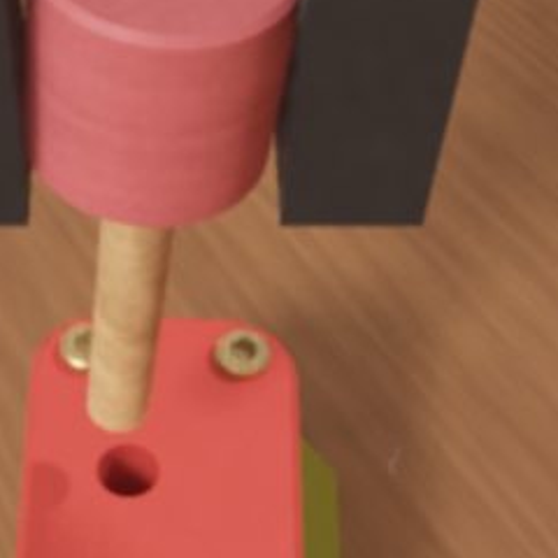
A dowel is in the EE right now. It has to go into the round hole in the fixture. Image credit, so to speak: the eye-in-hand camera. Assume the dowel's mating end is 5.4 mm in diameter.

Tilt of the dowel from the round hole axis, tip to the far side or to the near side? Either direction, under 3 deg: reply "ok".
ok
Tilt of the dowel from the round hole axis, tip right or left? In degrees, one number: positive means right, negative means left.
-3
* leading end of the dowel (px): (118,406)
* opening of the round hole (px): (128,470)
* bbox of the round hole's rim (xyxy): [96, 443, 159, 497]
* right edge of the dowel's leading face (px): (149,408)
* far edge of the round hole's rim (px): (128,443)
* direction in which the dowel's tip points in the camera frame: [-0.08, 0.51, 0.86]
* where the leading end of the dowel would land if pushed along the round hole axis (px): (116,472)
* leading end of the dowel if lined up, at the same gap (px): (130,403)
